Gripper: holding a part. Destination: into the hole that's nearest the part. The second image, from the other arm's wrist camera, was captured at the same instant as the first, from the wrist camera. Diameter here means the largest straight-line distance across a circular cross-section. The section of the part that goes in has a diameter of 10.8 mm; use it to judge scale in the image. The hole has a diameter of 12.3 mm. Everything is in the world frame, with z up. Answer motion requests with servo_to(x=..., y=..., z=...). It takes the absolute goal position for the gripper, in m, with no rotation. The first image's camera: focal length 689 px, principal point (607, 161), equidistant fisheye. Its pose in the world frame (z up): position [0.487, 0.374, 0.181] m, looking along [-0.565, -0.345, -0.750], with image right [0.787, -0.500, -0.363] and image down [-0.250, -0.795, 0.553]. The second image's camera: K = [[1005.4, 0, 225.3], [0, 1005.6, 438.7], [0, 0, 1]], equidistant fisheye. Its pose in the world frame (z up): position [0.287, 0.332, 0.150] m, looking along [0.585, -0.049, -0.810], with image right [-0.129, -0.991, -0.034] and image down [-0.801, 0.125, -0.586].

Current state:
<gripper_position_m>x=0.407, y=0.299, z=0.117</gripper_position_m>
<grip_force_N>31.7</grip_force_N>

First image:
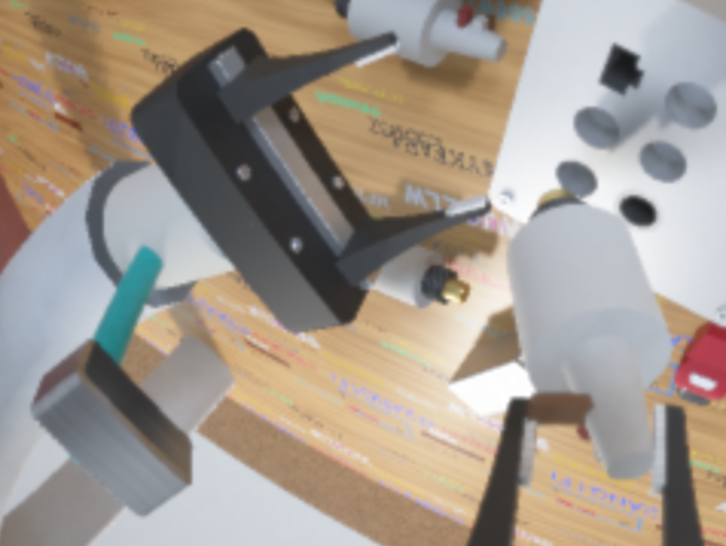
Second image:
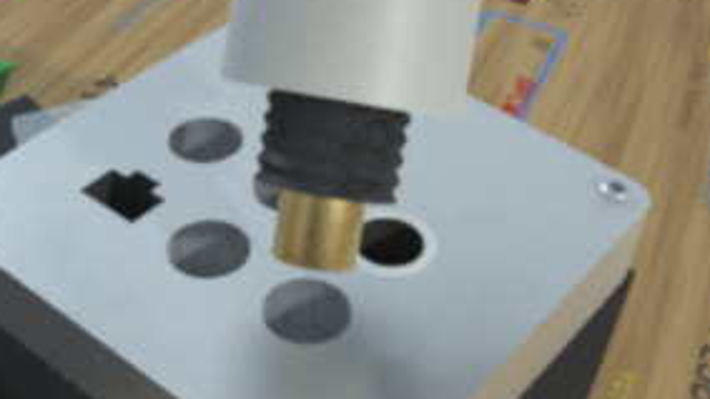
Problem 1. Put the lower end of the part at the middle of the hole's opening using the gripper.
servo_to(x=0.408, y=0.299, z=0.107)
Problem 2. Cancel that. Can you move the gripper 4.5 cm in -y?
servo_to(x=0.407, y=0.254, z=0.117)
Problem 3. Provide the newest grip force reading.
31.7 N
